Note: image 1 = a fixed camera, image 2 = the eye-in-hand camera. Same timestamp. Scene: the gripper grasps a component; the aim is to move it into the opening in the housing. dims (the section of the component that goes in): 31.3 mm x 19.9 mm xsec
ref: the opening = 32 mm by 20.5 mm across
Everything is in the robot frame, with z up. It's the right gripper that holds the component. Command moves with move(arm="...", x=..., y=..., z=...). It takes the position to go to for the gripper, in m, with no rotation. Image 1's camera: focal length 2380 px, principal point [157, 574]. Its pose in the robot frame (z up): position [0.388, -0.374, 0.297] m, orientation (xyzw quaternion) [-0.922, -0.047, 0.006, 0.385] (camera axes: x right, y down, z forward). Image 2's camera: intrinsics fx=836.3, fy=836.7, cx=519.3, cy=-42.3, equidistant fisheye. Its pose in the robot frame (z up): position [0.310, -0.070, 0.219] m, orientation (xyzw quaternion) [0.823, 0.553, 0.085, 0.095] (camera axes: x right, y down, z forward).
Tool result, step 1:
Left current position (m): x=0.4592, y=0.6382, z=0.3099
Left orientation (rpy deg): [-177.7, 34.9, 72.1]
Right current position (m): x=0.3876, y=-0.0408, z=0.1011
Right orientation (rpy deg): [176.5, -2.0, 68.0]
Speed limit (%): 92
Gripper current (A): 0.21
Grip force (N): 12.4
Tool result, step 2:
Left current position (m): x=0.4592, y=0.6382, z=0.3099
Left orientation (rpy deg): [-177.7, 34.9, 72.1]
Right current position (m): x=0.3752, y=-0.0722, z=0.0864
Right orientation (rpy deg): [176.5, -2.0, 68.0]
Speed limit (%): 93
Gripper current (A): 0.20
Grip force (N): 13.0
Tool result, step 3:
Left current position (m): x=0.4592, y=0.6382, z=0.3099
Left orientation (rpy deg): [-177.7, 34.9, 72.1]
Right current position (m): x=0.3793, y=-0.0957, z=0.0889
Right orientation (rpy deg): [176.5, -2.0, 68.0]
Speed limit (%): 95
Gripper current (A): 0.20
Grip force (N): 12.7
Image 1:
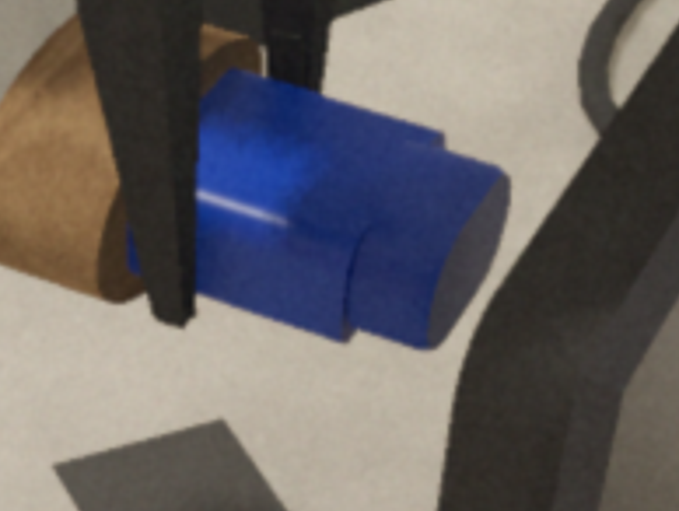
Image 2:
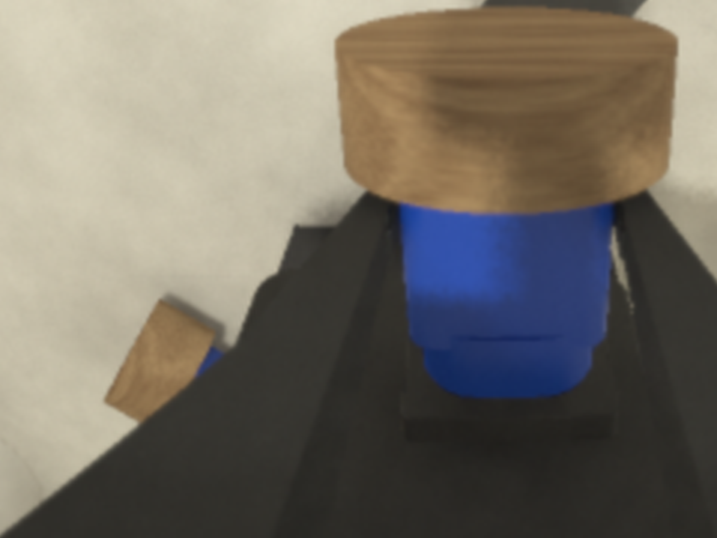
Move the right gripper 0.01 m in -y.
move(arm="right", x=0.3793, y=-0.1057, z=0.0889)
